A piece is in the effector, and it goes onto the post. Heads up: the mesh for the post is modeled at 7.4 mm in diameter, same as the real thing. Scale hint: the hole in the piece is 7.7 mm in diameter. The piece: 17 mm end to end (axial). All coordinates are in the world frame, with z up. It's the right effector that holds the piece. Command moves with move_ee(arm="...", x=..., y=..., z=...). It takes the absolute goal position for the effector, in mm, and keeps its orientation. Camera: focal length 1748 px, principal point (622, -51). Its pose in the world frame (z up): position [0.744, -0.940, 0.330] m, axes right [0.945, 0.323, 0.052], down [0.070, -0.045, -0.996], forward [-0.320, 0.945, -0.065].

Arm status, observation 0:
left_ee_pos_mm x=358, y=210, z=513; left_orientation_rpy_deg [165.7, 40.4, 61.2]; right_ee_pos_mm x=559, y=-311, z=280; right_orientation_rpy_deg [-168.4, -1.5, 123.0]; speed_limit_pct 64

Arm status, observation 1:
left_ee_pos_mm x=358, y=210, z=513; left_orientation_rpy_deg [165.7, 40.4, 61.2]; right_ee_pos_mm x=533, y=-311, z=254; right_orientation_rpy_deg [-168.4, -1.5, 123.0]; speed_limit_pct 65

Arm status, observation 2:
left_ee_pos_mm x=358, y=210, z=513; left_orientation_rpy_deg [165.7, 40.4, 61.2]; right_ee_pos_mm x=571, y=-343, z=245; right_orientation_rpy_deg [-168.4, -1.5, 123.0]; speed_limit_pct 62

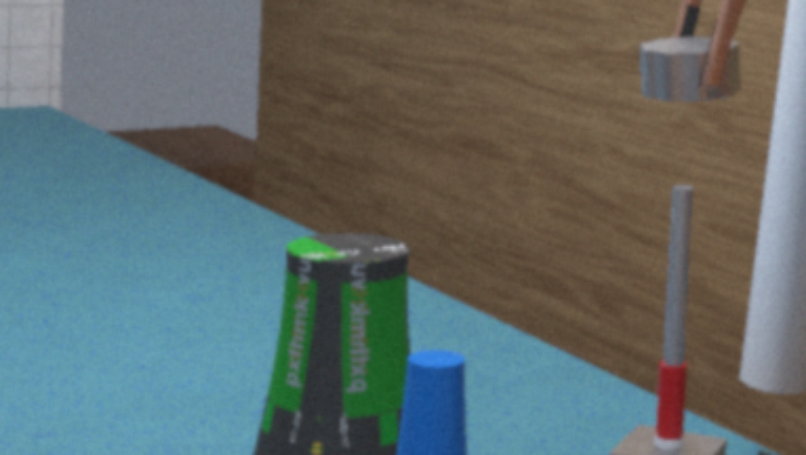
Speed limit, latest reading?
62%
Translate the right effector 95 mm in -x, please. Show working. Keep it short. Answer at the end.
Now at x=571, y=-343, z=245
Move by x=-95, y=0, z=0
x: 571 - 95 = 476
y: -343 + 0 = -343
z: 245 + 0 = 245
Final answer: move_ee(arm="right", x=476, y=-343, z=245)
